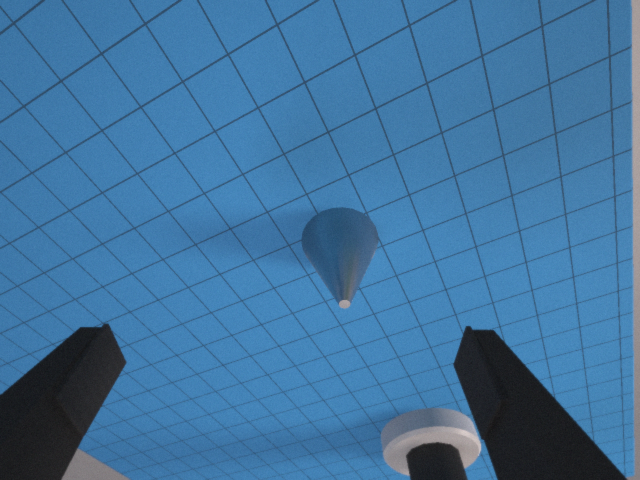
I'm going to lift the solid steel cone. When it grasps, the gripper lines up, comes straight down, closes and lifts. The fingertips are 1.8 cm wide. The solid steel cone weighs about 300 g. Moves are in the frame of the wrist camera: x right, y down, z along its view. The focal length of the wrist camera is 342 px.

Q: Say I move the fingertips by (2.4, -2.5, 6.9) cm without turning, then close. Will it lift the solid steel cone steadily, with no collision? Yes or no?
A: No

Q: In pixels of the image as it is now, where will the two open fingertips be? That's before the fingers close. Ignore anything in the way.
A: (246, 253) and (451, 254)

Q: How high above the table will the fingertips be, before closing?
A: 3.8 cm

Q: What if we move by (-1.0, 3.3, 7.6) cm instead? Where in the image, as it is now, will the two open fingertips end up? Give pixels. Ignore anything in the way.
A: (183, 362) and (380, 364)

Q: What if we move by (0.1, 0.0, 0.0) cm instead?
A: (123, 343) and (463, 345)

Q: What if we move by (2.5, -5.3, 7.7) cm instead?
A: (250, 199) and (446, 200)

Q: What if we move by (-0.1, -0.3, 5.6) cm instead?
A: (185, 302) and (407, 303)

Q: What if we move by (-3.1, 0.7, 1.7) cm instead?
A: (59, 348) and (351, 350)
